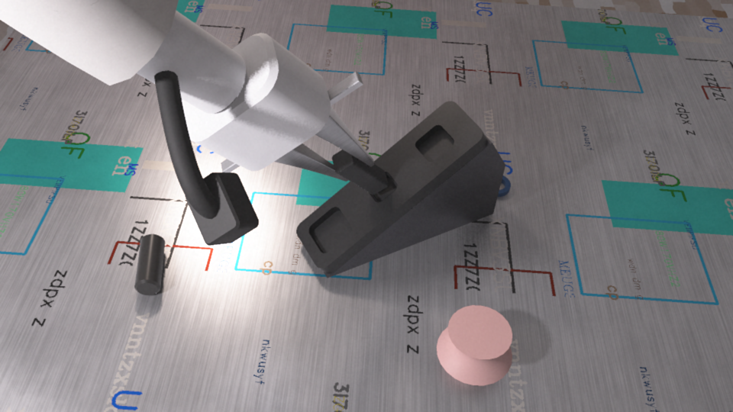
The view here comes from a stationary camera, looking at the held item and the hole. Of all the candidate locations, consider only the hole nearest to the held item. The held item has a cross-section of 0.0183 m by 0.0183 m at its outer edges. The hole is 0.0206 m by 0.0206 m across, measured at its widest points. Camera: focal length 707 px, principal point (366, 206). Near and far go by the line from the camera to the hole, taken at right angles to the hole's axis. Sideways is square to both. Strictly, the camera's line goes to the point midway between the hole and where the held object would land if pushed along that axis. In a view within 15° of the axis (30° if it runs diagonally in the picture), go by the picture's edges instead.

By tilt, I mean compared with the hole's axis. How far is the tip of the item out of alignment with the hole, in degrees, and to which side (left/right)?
9 degrees, right

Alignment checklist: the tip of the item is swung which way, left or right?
right

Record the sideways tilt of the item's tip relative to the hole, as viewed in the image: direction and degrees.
Right, 9°

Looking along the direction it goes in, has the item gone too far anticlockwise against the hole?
No

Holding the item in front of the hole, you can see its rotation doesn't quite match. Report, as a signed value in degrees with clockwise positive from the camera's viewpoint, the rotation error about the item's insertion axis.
+18 degrees

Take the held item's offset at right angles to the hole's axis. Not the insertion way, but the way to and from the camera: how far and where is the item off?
4.1 mm too far from the camera

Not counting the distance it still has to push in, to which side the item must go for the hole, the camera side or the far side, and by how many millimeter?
To the camera side, 4.1 mm.

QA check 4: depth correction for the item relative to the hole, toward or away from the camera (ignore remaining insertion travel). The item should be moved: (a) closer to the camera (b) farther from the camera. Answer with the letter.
a
